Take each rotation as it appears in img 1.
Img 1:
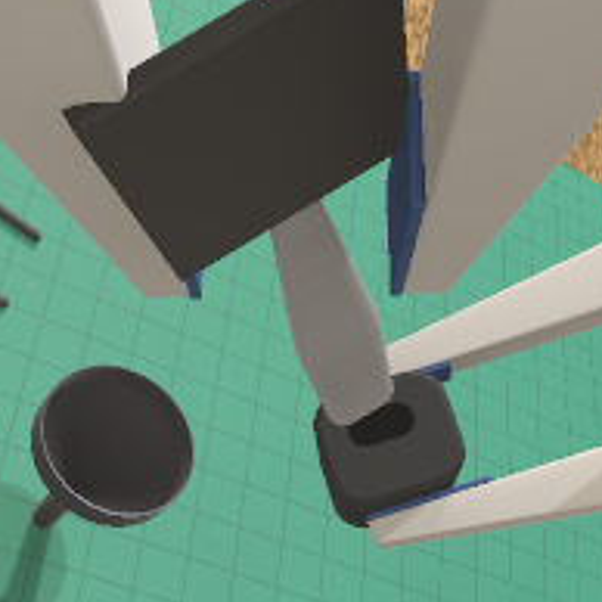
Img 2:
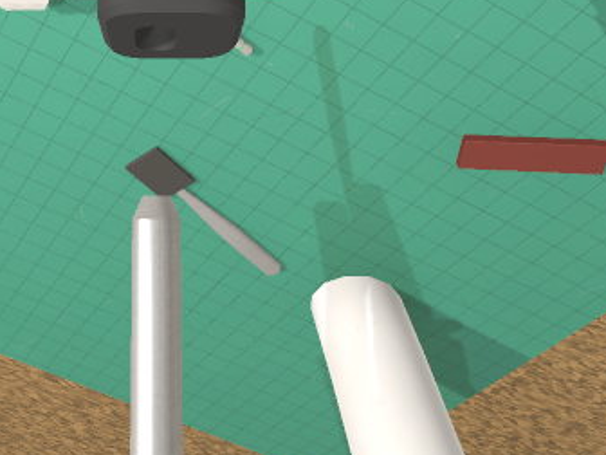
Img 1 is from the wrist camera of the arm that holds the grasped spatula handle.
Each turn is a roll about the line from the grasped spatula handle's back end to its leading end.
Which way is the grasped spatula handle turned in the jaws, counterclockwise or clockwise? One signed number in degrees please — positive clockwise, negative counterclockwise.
-30
